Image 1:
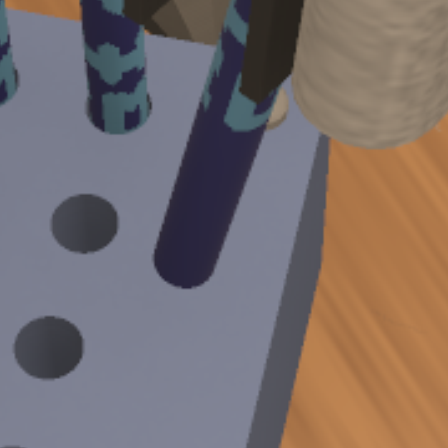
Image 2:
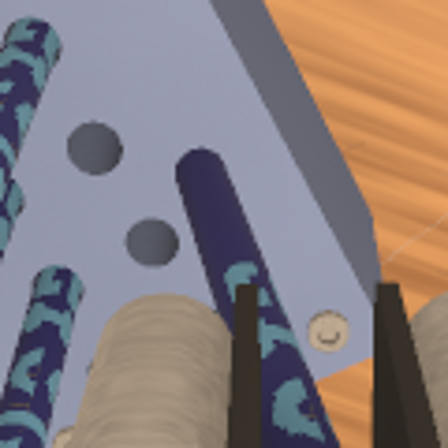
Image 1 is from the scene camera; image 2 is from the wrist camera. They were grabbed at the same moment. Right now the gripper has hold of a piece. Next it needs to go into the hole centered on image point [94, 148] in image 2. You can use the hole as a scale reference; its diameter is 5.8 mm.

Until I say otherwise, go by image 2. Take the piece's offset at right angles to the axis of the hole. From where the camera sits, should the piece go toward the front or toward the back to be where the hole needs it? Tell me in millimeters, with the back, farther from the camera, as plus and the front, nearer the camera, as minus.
+2.4 mm
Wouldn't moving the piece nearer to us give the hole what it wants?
No
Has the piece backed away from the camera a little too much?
No
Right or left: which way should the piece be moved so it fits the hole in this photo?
left
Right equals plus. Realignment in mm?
-10.9 mm
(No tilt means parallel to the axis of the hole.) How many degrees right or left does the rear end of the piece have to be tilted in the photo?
8.7° left.
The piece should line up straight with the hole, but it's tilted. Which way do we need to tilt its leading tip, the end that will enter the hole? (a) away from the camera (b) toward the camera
b
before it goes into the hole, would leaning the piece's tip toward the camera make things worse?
no
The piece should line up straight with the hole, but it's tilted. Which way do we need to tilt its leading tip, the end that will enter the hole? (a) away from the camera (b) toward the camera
b
